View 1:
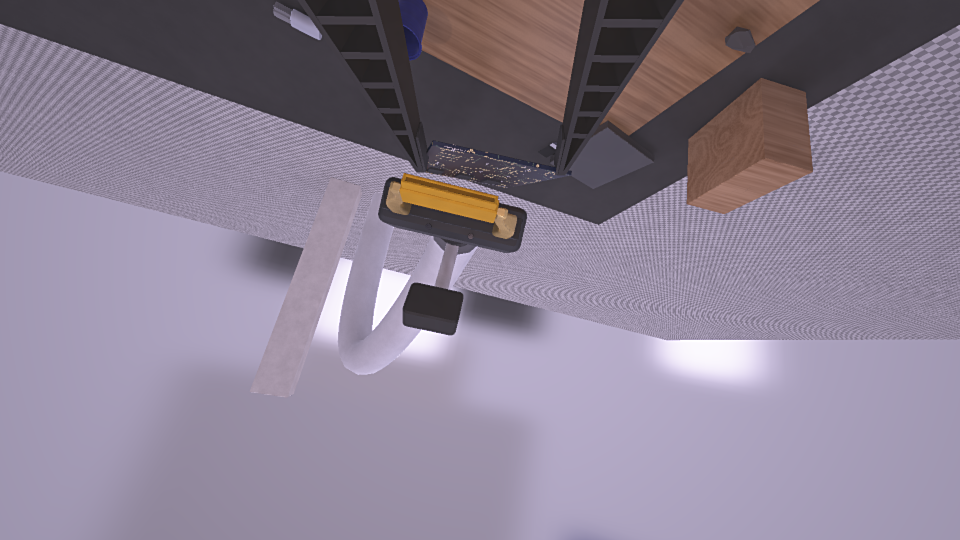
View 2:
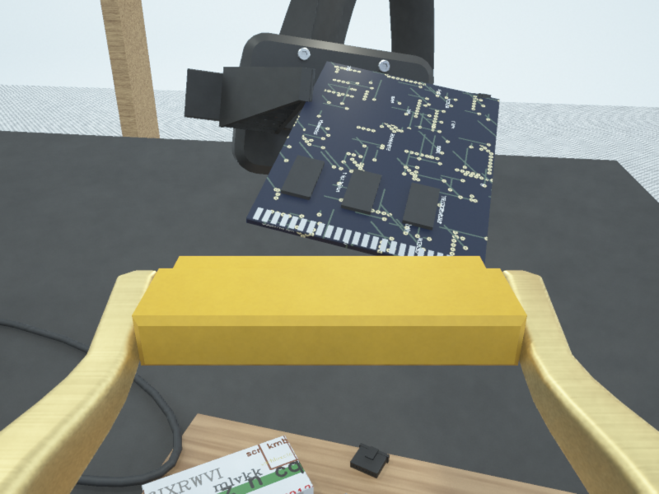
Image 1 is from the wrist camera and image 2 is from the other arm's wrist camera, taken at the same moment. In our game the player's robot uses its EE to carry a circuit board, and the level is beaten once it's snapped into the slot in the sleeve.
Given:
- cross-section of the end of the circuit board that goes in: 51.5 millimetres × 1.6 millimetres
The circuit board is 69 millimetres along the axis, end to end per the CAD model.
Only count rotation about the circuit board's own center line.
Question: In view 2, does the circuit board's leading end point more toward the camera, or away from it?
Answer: toward
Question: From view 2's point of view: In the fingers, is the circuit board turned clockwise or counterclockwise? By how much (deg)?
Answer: counterclockwise, 7°
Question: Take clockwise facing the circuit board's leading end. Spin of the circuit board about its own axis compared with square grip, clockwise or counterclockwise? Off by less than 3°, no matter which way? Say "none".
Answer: counterclockwise
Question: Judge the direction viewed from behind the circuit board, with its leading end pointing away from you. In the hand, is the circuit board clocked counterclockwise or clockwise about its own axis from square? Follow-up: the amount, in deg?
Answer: clockwise, 7°
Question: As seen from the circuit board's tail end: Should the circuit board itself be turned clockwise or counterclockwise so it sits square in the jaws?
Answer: counterclockwise
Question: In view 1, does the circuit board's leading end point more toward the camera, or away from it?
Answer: away
